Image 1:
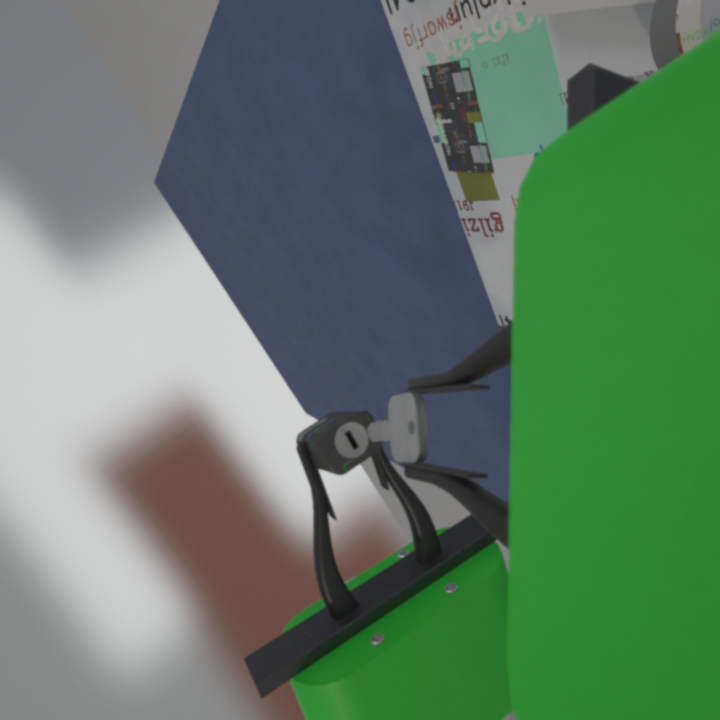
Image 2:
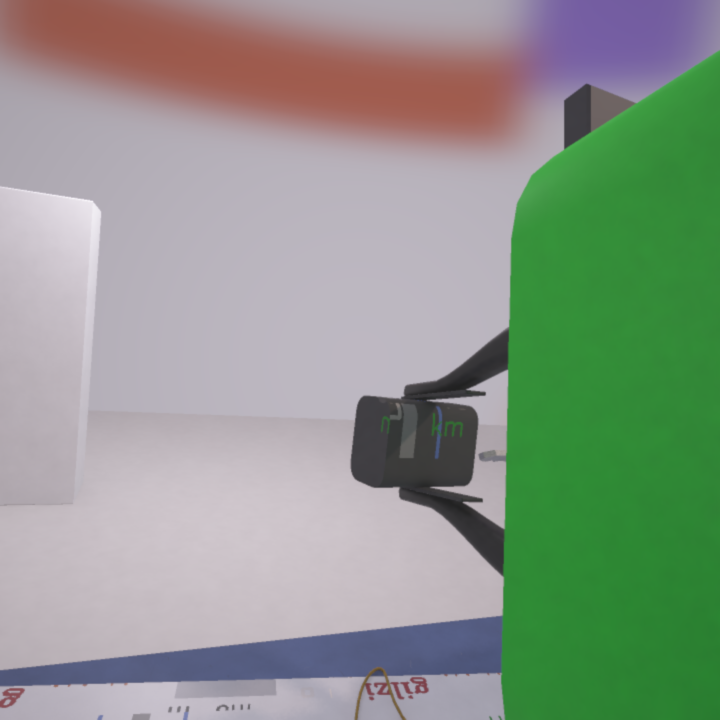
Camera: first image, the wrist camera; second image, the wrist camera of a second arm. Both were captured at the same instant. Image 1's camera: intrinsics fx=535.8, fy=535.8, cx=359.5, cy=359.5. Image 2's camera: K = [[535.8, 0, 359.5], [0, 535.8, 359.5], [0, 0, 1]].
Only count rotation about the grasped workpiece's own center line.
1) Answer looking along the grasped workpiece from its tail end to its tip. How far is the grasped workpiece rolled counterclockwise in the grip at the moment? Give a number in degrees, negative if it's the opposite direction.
6
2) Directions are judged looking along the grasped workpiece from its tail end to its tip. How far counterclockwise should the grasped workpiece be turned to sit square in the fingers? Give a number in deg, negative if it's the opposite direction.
-6
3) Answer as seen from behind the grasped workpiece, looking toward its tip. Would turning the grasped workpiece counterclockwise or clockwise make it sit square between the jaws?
clockwise
